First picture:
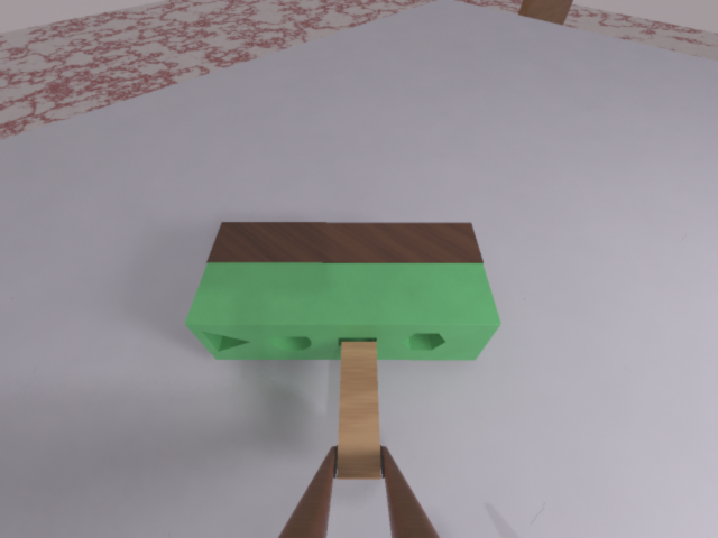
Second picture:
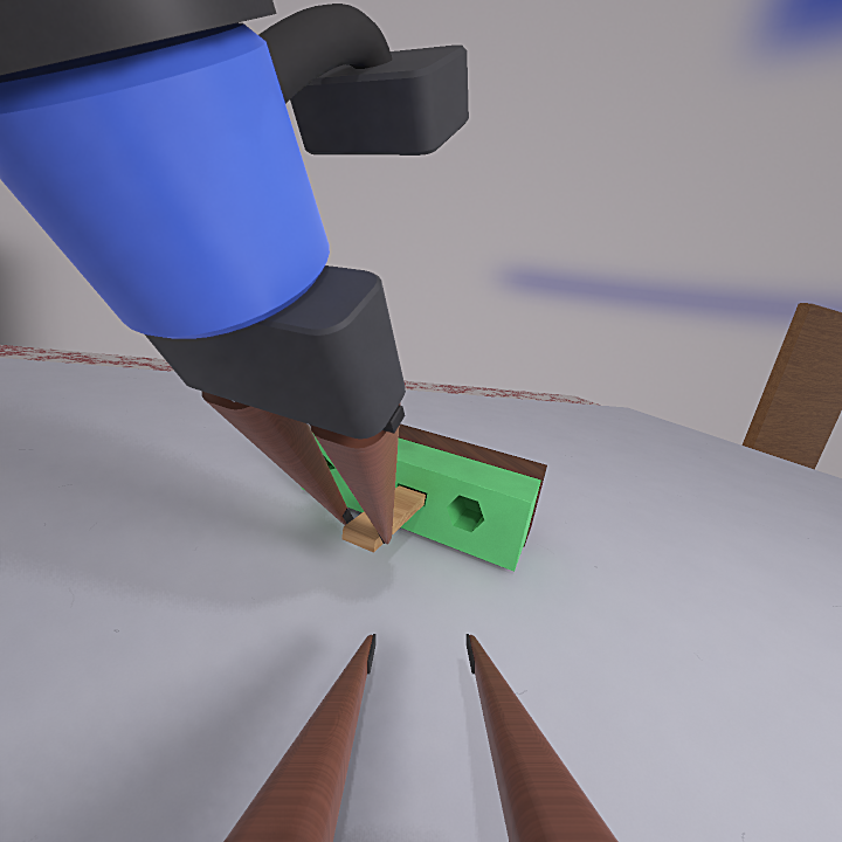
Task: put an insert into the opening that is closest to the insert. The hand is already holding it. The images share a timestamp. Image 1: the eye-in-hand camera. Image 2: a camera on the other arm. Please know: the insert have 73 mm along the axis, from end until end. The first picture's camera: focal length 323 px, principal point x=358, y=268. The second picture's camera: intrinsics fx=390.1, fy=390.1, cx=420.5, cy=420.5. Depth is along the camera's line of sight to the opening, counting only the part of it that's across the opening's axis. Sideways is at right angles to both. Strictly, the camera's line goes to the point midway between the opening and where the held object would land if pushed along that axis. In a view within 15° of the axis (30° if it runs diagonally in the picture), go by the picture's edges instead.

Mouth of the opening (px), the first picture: x=357, y=342
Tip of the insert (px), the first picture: x=358, y=344
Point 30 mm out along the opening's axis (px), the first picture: x=357, y=388
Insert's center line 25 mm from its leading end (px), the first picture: x=358, y=383
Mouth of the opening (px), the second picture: x=411, y=494
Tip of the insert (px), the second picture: x=411, y=495
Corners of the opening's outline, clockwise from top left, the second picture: x=397, y=482, x=427, y=493, x=424, y=506, x=395, y=496
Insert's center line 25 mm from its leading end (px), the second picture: x=396, y=508
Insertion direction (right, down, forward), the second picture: [0.40, -0.18, 0.90]
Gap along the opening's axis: 2.3 mm
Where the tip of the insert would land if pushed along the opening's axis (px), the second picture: x=412, y=494
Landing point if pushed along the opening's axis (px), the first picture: x=359, y=341

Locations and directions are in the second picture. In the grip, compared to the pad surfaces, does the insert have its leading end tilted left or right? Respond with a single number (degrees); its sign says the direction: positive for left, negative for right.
0

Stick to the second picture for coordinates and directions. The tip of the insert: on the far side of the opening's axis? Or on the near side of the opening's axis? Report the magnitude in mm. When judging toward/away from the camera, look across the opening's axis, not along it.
Near side, 1.5 mm

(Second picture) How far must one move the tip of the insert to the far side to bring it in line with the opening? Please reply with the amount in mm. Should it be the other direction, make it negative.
1.5

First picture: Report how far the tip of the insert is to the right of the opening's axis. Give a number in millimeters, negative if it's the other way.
1.2
